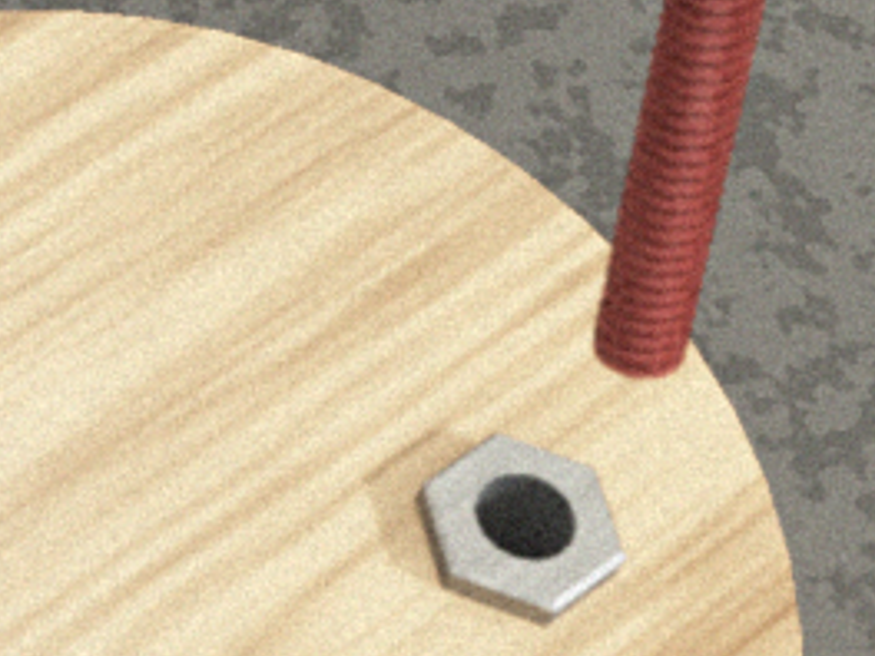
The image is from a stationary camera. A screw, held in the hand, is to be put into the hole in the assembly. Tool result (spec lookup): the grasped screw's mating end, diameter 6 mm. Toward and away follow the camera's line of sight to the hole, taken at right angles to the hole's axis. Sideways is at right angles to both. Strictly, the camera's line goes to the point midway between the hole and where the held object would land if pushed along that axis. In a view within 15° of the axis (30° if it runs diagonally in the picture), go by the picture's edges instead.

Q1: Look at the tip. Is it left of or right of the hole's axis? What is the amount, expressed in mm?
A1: Right, 1.3 mm
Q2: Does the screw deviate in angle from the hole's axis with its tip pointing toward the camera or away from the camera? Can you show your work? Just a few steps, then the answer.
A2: Tip at [637, 352]
20 mm back along its center line: [691, 104]
If it were straight, that would be at [736, 169]
The difference has a component of 48.7 px away from the camera
At about 12.51 px/mm, that's 48.7 / 12.51 = 3.9 mm
Its upper end leans asin(3.9 / 20) = 11° that way, so its tip points toward the camera
Answer: Toward
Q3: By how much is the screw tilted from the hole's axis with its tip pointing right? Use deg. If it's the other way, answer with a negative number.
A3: 12
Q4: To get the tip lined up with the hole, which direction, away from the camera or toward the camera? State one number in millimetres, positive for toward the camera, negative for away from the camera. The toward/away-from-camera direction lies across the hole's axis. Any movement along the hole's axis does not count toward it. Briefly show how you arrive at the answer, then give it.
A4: Tip at [637, 352], hole at [525, 516]
Gap along the axis ≈ 23.8 mm
Pushed straight in, it lands at [535, 538]
Its miss has a component of 14.8 px toward the camera
Scale that way ≈ 11.65 px/mm
Offset = 14.8 / 11.65 = 1.3 mm
Answer: -1.3
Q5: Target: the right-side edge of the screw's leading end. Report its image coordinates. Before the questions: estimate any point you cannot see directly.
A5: [681, 366]
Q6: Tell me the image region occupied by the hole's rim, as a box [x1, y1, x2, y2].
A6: [474, 473, 576, 561]
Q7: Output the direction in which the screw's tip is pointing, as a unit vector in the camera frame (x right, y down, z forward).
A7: [0.03, 0.78, 0.62]
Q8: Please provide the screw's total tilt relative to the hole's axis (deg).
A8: 16°
